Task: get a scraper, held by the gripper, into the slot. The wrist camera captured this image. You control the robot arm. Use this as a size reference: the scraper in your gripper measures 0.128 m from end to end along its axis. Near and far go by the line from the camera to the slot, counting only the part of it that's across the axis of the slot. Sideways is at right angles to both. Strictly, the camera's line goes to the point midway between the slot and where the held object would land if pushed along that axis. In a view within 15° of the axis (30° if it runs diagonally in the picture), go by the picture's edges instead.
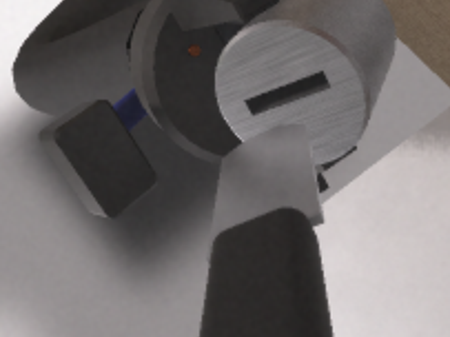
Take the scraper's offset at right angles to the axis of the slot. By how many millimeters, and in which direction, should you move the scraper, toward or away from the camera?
5.5 mm toward the camera
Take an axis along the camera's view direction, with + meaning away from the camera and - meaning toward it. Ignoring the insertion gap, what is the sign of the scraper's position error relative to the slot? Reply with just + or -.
+
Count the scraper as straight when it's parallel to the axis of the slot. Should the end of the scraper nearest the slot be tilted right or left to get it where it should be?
right
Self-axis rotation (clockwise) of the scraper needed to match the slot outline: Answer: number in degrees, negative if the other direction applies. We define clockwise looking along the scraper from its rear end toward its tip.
-4
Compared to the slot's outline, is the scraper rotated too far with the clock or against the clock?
with
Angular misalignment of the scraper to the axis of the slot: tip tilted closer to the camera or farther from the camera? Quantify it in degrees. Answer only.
farther, 18°
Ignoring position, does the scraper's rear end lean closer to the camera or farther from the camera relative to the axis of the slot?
closer
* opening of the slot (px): [286, 94]
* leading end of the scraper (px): [264, 133]
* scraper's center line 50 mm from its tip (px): [265, 222]
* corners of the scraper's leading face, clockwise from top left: [248, 138], [279, 125], [280, 128], [250, 141]
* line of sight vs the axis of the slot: 32°
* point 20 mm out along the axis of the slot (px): [264, 127]
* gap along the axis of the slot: 15.0 mm
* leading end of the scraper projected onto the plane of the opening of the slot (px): [280, 108]
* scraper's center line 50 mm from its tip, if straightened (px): [189, 247]
